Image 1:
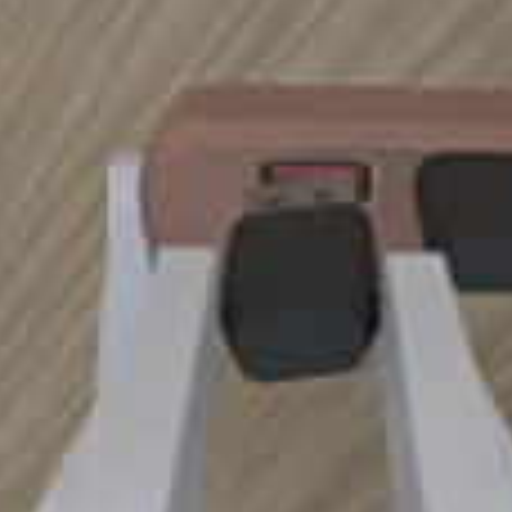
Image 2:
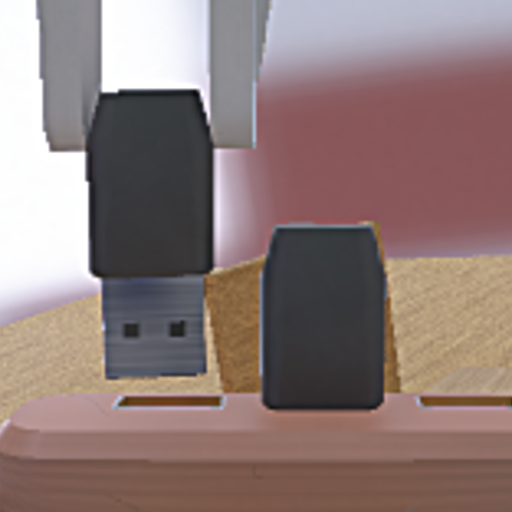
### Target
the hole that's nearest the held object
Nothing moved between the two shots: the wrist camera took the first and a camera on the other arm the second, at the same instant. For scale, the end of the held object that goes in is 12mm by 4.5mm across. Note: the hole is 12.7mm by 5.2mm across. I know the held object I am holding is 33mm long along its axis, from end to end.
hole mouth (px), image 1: (316,182)
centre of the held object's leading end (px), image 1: (302,197)
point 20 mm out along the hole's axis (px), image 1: (317,258)
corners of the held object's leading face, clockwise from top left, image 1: (245,186), (353,171), (359,208), (252,223)
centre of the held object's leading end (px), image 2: (155,373)
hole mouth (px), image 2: (169,402)
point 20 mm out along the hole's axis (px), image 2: (165,236)
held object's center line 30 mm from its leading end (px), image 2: (149,117)
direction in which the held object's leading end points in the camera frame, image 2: [0.00, 0.96, 0.27]
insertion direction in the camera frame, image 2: [0.00, 0.96, 0.27]
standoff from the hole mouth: 4 mm
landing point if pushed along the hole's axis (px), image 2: (156,403)
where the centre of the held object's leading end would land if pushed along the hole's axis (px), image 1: (303,184)
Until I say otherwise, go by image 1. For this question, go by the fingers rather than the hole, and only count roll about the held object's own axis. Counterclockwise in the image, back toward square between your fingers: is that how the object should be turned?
No
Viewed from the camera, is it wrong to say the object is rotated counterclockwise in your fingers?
No
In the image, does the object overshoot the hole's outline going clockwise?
No.
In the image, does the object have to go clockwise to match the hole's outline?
Yes.
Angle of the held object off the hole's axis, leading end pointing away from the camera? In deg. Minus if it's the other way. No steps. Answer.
0
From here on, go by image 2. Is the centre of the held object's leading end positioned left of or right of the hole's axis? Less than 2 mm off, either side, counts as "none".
none
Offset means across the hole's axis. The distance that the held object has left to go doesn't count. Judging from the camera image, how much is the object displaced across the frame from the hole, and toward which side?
2 mm toward the left
